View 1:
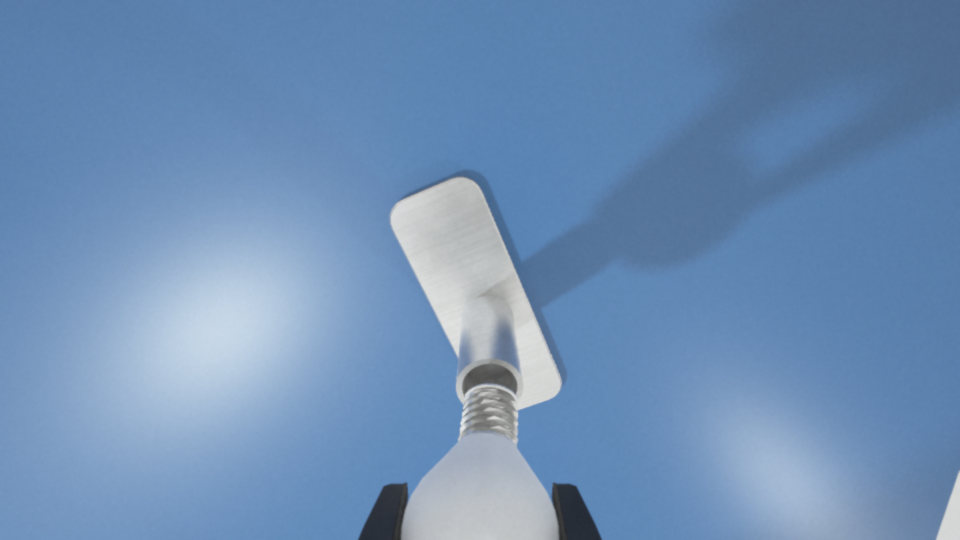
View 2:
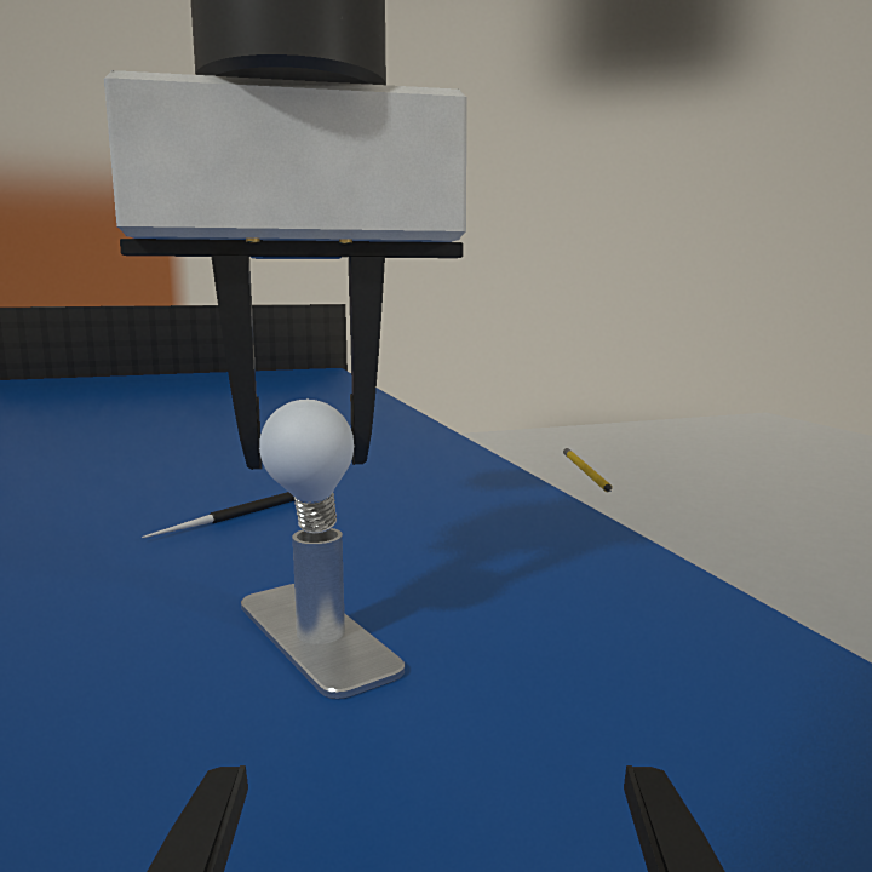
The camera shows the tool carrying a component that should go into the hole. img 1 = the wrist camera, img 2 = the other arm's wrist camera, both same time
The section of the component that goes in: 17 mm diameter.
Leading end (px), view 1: (491, 399)
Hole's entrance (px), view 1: (489, 387)
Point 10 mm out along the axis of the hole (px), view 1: (490, 407)
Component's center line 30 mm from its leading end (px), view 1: (483, 496)
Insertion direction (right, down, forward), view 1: [0.00, -0.37, 0.93]
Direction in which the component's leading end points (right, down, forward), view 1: [0.09, -0.63, 0.77]
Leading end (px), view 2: (318, 522)
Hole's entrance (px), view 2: (317, 535)
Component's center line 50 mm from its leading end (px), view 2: (303, 422)
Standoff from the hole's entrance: 6 mm
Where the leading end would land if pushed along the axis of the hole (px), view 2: (318, 535)
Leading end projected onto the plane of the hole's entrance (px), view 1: (491, 387)

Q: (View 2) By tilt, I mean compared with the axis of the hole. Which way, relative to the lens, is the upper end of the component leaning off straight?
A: Toward the lens

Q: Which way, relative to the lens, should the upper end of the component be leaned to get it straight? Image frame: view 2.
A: Away from the lens

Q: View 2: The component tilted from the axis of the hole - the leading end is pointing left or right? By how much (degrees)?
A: Right, 5°

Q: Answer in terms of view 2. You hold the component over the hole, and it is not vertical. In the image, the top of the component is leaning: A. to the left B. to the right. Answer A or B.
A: A
